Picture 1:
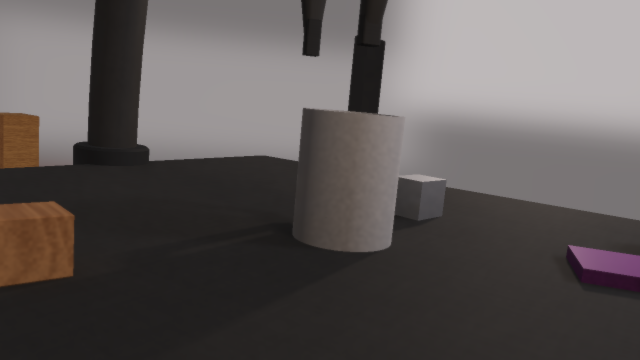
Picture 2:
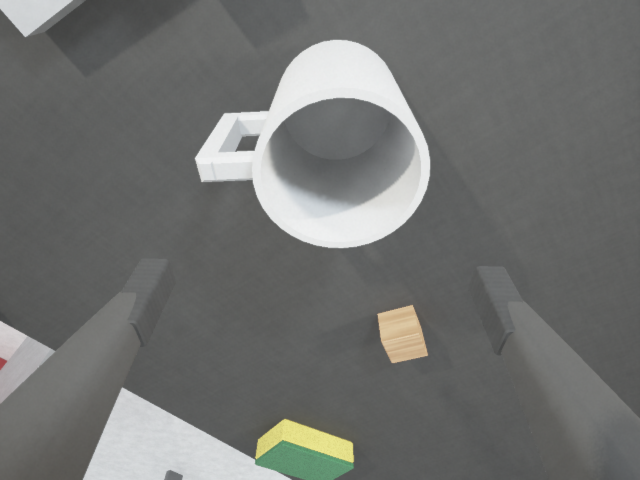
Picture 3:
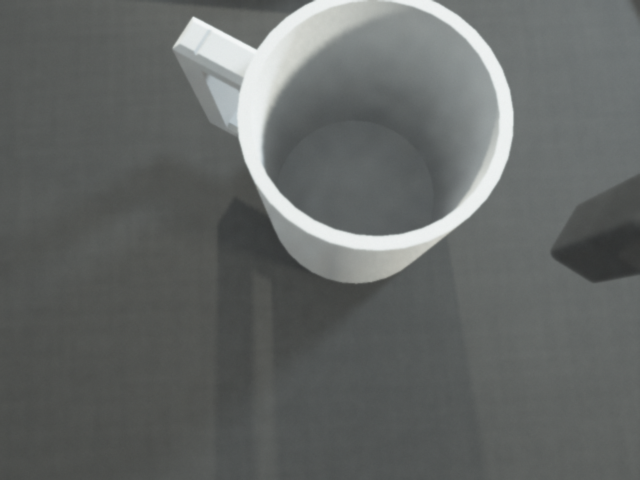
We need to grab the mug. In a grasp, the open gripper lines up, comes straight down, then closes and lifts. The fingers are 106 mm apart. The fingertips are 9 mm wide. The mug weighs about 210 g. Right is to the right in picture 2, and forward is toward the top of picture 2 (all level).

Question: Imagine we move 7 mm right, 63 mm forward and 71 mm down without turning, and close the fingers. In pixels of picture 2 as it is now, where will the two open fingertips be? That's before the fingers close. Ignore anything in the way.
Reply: (211, 37) and (474, 42)

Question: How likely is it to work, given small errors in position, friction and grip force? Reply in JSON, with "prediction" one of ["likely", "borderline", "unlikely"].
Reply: {"prediction": "unlikely"}

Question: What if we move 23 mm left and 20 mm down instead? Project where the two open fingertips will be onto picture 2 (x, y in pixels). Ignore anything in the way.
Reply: (133, 236) and (398, 242)

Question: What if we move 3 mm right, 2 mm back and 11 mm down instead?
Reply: (190, 256) and (467, 262)

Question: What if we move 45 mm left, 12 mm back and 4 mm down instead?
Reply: (69, 285) and (342, 291)

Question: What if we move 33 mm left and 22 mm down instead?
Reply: (112, 232) and (373, 238)
